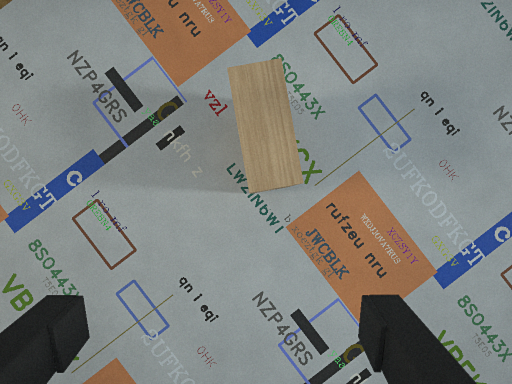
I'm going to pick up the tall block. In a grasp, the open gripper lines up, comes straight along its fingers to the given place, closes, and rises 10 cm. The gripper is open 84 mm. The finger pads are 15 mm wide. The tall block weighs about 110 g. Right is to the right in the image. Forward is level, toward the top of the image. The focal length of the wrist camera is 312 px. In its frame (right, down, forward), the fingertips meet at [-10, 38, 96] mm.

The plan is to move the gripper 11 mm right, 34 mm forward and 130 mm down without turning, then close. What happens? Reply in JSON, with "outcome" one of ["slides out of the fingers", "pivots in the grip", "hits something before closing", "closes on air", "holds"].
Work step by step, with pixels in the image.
Open fingertips: [199, 199] and [314, 199]
Their height above the table: 27 mm
Way in: clear.
The fingers overlap it by 9 mm from their tips.
They meet a corner or a slope.
That's too steep for friction to hold.
Answer: {"outcome": "slides out of the fingers"}
